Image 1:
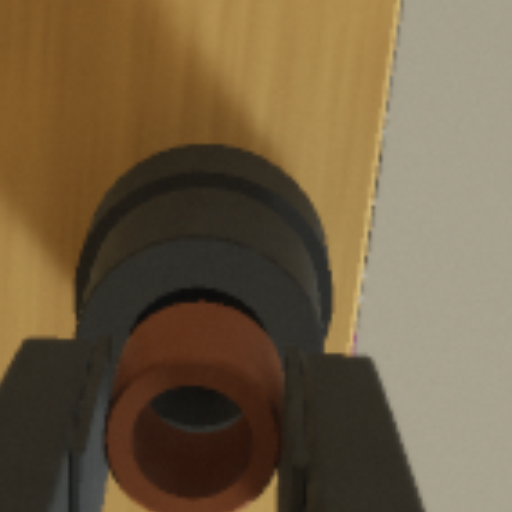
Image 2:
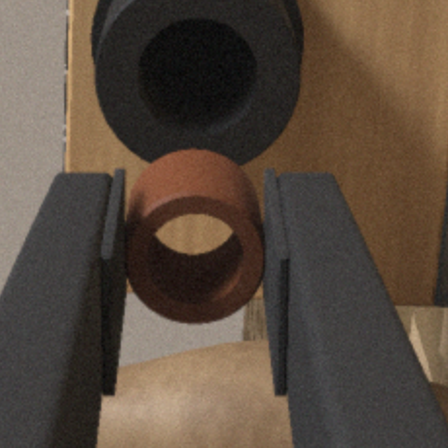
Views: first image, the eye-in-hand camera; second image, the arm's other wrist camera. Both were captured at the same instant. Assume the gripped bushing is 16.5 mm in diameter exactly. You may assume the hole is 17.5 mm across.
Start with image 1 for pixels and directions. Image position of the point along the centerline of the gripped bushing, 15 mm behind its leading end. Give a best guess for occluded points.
(192, 438)
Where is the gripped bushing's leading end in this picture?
(199, 381)
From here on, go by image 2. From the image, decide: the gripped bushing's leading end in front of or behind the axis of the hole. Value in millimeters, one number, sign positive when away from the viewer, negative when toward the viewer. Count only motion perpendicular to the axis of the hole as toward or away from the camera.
9
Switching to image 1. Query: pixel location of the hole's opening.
(198, 358)
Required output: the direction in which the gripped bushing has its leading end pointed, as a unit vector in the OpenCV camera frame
[0.01, -0.38, 0.93]
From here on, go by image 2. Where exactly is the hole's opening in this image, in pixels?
(197, 77)
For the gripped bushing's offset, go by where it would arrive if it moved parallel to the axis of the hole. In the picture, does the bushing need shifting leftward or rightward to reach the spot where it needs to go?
It needs shifting rightward.
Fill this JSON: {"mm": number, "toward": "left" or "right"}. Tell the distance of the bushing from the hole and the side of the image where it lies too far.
{"mm": 1, "toward": "left"}
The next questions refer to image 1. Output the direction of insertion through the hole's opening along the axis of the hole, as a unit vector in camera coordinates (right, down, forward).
[0.00, -0.38, 0.93]
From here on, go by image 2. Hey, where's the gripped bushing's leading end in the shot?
(193, 212)
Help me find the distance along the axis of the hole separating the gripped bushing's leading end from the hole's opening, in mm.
32 mm
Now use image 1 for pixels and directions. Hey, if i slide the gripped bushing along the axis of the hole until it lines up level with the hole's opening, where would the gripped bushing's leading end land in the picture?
(207, 284)
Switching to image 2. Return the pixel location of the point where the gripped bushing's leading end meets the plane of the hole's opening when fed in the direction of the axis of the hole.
(193, 138)
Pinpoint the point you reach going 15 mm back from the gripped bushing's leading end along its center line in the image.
(195, 256)
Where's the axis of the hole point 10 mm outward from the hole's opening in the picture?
(197, 95)
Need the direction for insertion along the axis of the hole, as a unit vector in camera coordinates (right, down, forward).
[0.00, -0.31, 0.95]
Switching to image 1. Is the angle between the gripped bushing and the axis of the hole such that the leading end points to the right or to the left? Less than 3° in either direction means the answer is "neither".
neither
